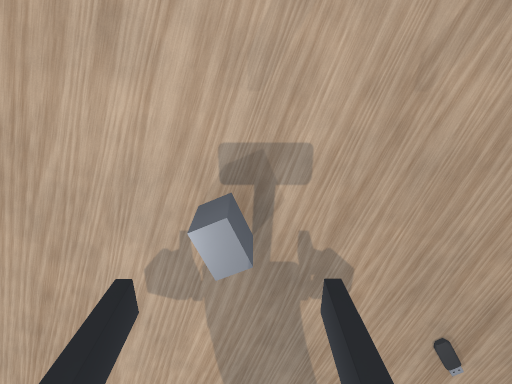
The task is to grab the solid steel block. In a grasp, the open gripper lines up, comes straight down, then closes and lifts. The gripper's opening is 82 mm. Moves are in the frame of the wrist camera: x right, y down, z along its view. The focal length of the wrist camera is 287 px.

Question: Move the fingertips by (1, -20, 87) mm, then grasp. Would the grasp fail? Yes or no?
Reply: No

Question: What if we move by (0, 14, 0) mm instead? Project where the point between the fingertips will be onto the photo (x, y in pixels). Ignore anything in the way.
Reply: (229, 328)

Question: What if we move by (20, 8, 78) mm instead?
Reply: (267, 268)

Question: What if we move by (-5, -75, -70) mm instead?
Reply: (172, 42)

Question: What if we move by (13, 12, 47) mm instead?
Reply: (257, 288)

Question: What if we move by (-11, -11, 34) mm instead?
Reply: (215, 255)

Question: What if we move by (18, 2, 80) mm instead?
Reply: (264, 258)

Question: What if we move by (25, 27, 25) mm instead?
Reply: (281, 330)
